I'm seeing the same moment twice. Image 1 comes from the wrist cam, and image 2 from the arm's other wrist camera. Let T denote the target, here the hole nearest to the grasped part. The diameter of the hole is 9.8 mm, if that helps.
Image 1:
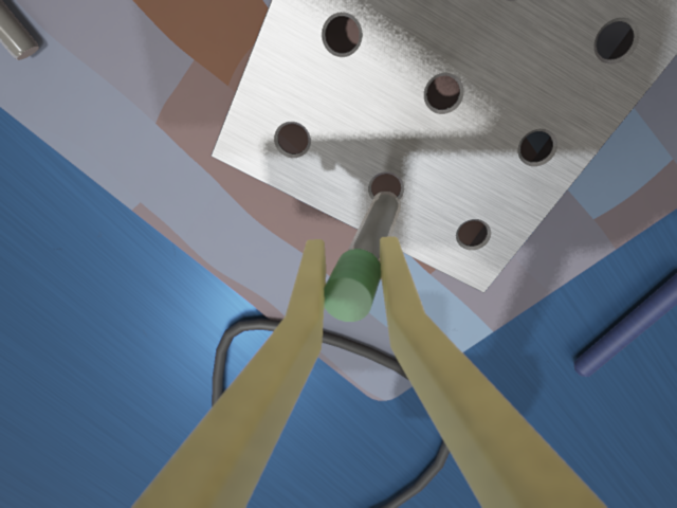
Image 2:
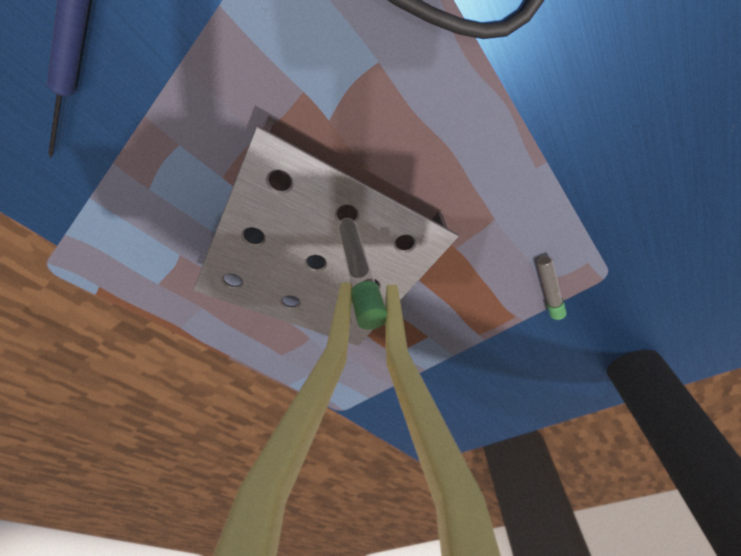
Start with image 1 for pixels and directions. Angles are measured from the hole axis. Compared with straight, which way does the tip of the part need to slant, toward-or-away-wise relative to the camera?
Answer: Toward the camera

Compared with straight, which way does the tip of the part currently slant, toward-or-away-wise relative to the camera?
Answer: Away from the camera

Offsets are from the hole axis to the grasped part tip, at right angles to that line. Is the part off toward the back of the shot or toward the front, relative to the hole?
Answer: Toward the back

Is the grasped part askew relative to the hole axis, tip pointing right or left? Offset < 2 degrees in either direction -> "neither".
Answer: Right

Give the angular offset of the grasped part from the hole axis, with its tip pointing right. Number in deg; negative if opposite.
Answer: 9
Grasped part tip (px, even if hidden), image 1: (386, 204)
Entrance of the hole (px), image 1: (386, 189)
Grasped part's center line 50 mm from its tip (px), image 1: (352, 285)
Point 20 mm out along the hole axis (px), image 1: (387, 213)
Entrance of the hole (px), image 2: (347, 215)
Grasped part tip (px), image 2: (346, 225)
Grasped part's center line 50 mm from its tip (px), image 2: (369, 306)
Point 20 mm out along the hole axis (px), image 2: (346, 240)
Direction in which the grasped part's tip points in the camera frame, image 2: [-0.20, -0.67, 0.71]
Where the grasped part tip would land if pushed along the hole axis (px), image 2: (346, 213)
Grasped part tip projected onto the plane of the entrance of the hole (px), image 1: (386, 192)

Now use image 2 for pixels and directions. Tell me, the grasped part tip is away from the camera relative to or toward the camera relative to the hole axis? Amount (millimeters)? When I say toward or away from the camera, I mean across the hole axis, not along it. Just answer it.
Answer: Toward, 1.1 mm

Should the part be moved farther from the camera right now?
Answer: Yes

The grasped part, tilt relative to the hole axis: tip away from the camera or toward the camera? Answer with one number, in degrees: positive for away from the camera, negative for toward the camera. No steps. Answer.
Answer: -1
